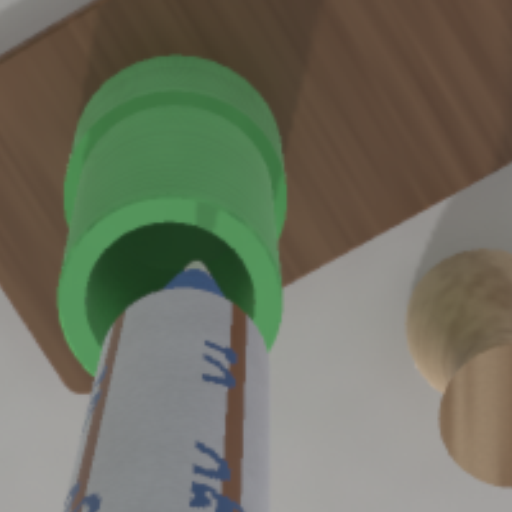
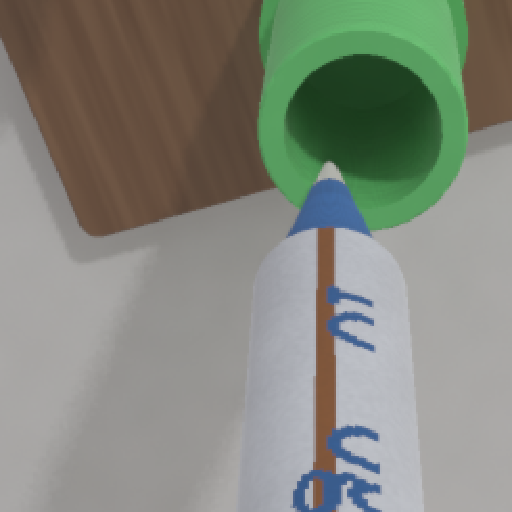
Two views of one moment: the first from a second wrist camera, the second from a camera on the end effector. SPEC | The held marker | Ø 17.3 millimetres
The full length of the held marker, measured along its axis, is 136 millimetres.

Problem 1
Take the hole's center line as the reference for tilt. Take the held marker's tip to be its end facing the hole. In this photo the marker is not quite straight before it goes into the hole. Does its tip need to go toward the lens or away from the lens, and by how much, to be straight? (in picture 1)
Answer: Toward the lens, 3°
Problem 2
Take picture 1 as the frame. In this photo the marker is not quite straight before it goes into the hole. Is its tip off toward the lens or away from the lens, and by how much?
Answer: Away from the lens, 3°
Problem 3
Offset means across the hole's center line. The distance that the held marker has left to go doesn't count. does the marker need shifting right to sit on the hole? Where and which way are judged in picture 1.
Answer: no
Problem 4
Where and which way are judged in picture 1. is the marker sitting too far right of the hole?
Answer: yes
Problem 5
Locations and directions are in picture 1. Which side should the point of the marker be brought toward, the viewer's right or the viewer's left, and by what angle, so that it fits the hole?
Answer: The viewer's left, 2°
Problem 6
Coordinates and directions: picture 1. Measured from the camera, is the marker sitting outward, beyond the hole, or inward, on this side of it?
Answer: Inward
